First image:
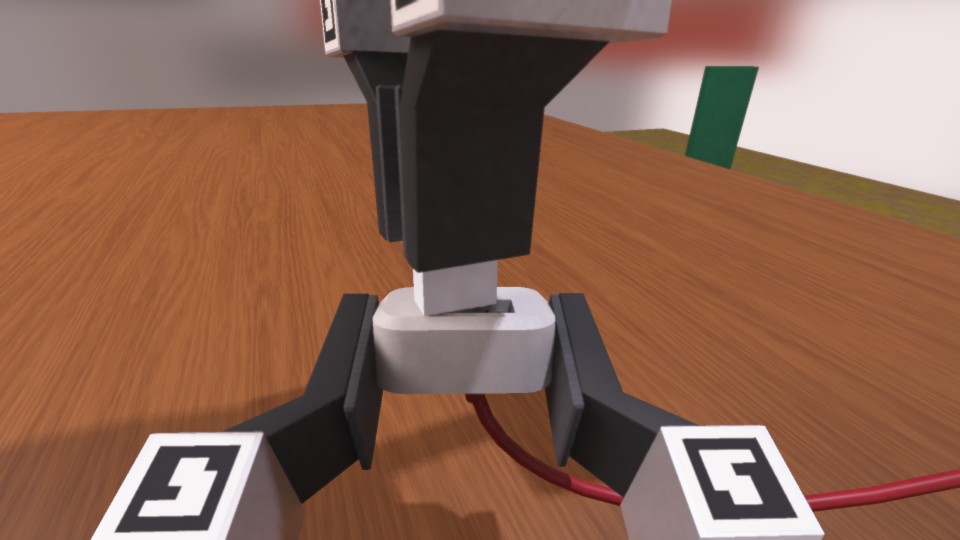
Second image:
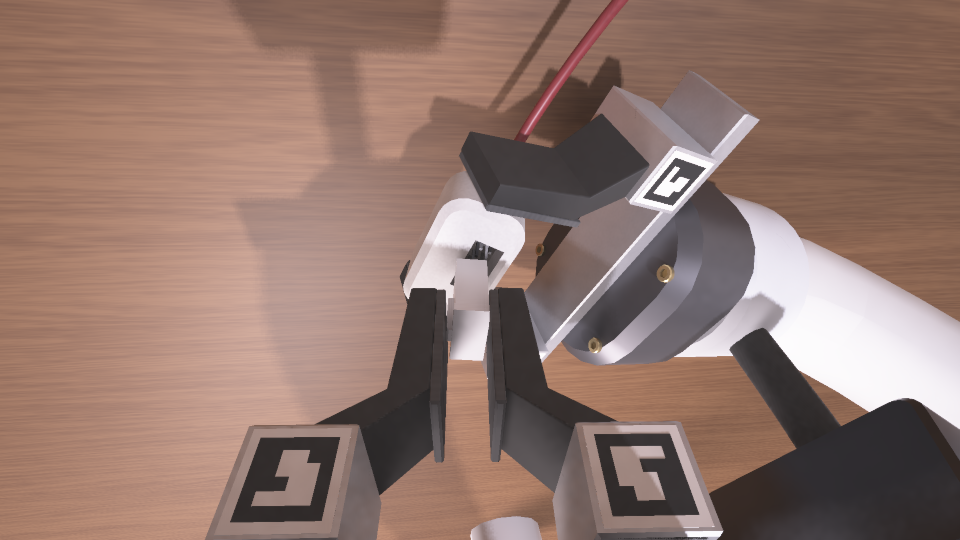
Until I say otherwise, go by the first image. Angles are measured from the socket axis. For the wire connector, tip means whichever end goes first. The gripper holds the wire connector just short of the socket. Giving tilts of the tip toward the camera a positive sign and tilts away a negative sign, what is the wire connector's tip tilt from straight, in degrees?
-5°
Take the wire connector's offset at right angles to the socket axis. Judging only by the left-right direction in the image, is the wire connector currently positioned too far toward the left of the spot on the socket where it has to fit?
Yes
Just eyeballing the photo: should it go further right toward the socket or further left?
It should go further right.
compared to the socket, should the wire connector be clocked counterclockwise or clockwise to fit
clockwise
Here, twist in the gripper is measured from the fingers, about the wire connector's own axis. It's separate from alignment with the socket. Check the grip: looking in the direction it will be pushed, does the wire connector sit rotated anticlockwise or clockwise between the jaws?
It sits rotated clockwise between the jaws.
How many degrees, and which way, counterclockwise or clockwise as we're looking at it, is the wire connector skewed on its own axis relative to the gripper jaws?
5 degrees clockwise
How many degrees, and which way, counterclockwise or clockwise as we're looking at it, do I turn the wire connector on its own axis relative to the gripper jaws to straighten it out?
5 degrees counterclockwise
